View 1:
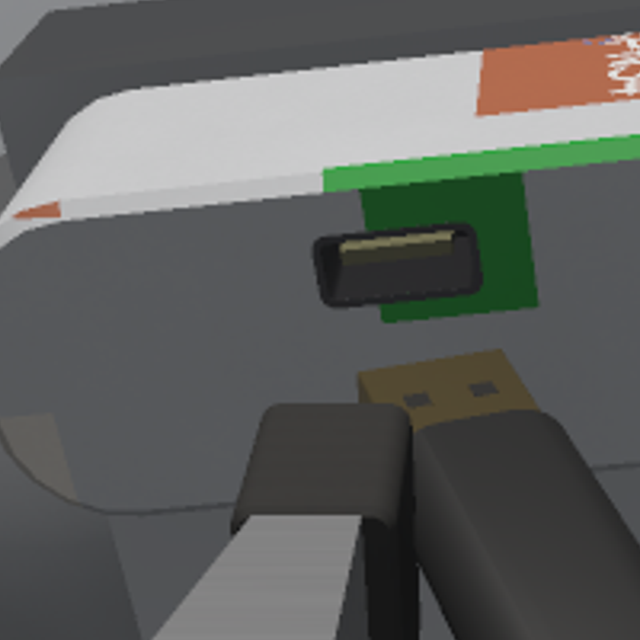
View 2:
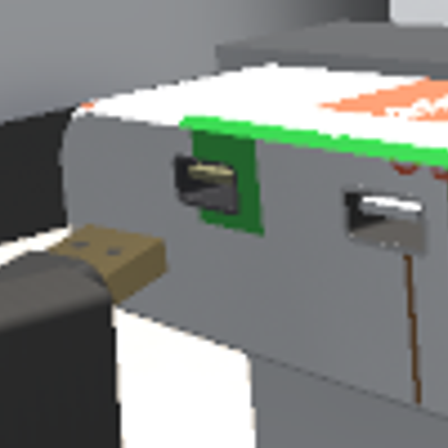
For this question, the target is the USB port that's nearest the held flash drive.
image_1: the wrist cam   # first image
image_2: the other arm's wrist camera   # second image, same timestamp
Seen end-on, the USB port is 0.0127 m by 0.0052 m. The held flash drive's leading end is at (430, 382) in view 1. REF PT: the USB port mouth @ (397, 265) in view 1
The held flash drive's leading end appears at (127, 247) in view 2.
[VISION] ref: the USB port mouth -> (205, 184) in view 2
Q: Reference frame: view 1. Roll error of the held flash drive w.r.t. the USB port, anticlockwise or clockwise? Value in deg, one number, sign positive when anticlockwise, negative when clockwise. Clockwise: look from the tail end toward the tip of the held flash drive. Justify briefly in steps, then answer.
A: Across its tip, its midline runs from (357, 395) to (501, 370)
Matched to the USB port, that would run from (358, 402) to (501, 363)
So it's rolled about 6° clockwise
So: -6
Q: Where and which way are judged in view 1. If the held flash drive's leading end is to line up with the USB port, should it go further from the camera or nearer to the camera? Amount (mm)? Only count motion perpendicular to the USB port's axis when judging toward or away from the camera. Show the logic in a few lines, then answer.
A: View 1: tip at (430, 382), USB port at (397, 265)
View 2: tip at (127, 247), USB port at (205, 184)
Let g be the gap along the axis, d the offset away from view 1's camera, and s the offset to the right in view 1
s ≈ 4.1 mm
In view 1 it looks 8.5 mm out along the axis: 0.39 g + 0.92 d - 0.03 s = 8.5
In view 2 it looks 11.0 mm out along the axis: 0.84 g + 0.28 d - 0.46 s = 11.0
Solving: g = 14.2 mm, d = 3.3 mm
So: Nearer, 3.3 mm
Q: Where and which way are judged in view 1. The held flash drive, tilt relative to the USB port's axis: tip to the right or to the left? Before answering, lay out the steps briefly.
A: Tip at (430, 382)
30 mm back along its center line: (555, 604)
If it were straight, that would be at (404, 583)
The difference has a component of 154.7 px to the right
At about 14.99 px/mm, that's 154.7 / 14.99 = 10.3 mm
Its tail end leans asin(10.3 / 30) = 20° that way, so its tip points to the left
So: Left
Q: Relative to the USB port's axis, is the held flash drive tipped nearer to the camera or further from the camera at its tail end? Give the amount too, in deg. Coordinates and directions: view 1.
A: Further, 2°
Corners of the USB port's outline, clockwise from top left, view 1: (318, 245), (467, 229), (475, 286), (329, 301)
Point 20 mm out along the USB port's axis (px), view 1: (378, 367)
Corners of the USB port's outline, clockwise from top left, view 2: (175, 159), (232, 170), (237, 210), (180, 198)
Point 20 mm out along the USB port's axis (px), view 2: (70, 218)
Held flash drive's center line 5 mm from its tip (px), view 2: (102, 263)
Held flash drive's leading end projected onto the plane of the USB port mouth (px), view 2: (222, 221)
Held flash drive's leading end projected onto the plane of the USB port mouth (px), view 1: (439, 310)
